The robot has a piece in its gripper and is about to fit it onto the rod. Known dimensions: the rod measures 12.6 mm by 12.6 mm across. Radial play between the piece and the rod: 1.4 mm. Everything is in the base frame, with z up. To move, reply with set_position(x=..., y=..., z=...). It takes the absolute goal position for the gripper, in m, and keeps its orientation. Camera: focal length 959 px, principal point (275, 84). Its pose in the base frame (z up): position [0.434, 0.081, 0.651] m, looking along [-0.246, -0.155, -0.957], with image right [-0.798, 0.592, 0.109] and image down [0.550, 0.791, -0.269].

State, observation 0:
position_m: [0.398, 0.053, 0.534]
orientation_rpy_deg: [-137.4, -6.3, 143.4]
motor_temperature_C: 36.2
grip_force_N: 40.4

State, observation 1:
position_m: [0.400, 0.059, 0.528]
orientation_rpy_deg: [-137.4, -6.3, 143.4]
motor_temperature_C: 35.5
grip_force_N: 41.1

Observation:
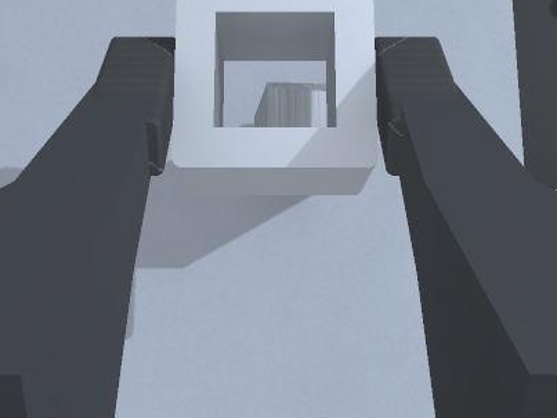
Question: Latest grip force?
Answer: 41.1 N
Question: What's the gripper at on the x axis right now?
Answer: 0.400
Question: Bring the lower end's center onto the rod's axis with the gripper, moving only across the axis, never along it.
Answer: set_position(x=0.395, y=0.063, z=0.528)
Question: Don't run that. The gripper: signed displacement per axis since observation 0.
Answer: [0.002, 0.006, -0.006]
